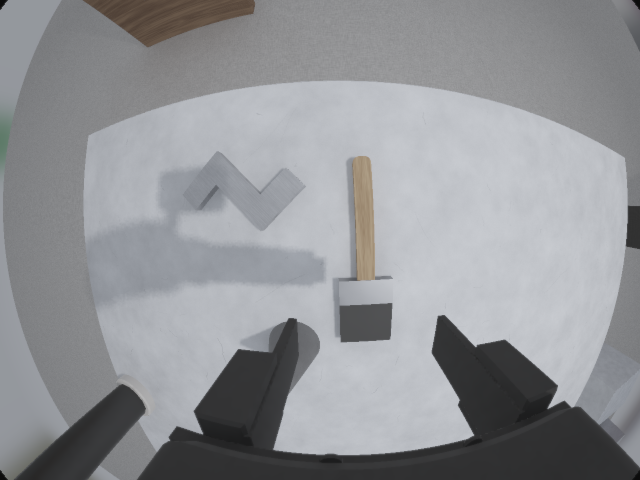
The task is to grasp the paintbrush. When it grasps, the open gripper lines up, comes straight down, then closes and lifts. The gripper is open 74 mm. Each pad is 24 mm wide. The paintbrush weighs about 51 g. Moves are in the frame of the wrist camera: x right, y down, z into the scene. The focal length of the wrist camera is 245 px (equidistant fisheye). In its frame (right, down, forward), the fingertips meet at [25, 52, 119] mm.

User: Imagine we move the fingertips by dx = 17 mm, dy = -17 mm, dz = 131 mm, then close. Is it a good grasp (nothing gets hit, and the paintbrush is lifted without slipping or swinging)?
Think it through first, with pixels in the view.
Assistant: Open fingertips: [325, 273] and [395, 273]
Their height above the table: 3 mm
Way in: clear.
The fingers overlap it by 10 mm from their tips.
Width at the pads: 55 mm
Once gripped, the pads press on it head-on.
Weight: about 51 g
Center of mass: [365, 276], 2 mm horizontally from the middle of where it's gripped
The pads can hold that.
Answer: Yes.

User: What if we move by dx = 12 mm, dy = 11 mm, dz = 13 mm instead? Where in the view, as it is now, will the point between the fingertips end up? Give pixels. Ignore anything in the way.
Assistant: [383, 346]

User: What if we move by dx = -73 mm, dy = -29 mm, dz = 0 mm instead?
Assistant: [227, 283]
